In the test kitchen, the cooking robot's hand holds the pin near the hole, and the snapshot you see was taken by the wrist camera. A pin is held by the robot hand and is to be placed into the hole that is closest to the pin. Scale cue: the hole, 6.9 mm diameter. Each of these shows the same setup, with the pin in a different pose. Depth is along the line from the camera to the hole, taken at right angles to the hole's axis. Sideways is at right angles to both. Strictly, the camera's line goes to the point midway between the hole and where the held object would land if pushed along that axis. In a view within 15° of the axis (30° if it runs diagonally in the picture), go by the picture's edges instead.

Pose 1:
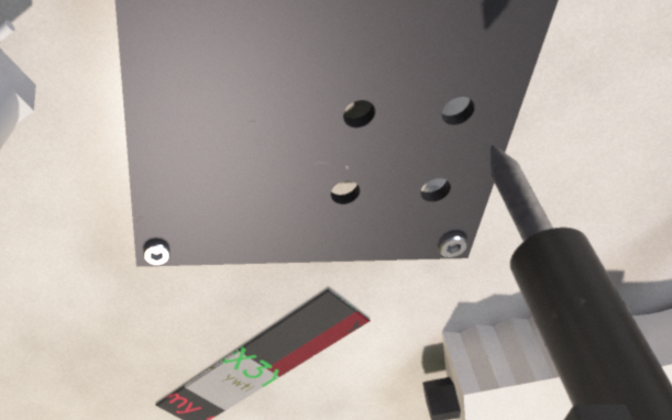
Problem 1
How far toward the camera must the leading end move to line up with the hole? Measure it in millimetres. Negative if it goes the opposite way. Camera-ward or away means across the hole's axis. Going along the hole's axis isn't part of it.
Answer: -4.3
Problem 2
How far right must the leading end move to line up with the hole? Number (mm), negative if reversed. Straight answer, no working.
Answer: -2.8
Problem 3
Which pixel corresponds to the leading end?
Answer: (492, 146)
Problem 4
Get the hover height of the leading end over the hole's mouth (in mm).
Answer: 20.7 mm

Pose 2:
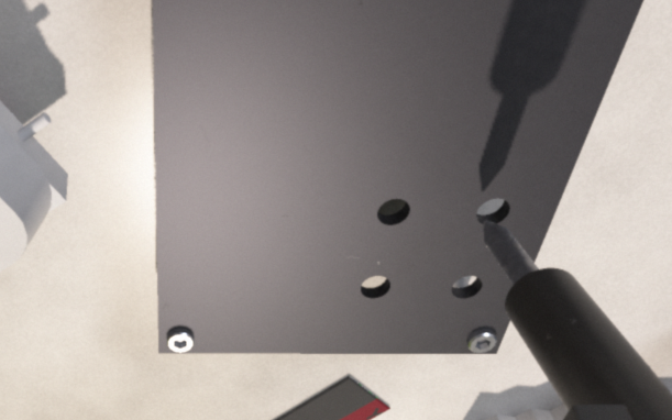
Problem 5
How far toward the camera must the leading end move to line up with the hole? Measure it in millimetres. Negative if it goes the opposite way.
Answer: -3.8
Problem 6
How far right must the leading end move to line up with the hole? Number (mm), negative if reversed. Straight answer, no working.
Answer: 2.2
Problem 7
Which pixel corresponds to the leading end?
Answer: (485, 221)
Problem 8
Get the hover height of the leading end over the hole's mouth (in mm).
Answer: 5.9 mm
